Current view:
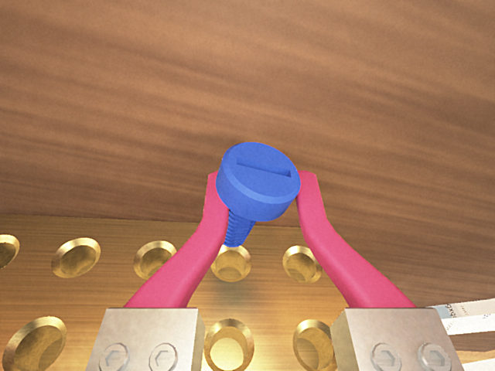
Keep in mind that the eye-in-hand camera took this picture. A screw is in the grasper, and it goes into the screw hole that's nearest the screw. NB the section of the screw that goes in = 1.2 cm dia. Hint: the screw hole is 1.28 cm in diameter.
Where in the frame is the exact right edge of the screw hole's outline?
(246,263)
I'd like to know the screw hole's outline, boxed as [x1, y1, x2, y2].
[215, 247, 246, 276]
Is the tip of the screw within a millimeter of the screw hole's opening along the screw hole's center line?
No
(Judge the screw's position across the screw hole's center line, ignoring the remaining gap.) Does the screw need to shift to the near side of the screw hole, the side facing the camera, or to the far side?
near
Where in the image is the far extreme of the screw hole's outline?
(232,247)
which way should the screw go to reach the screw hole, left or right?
right
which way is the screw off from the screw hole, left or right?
left
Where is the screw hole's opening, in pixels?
(231,261)
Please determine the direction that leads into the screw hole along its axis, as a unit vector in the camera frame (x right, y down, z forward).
[-0.11, 0.68, 0.73]
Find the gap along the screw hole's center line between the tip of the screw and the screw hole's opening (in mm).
17.8 mm
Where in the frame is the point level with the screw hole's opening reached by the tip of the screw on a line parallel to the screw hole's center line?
(227,256)
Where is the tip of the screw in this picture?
(230,233)
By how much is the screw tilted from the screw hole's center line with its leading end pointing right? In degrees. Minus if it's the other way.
-12
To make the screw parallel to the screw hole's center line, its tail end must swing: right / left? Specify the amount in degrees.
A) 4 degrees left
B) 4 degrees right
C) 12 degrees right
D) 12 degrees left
D
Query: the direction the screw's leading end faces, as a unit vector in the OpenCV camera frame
[-0.31, 0.64, 0.70]
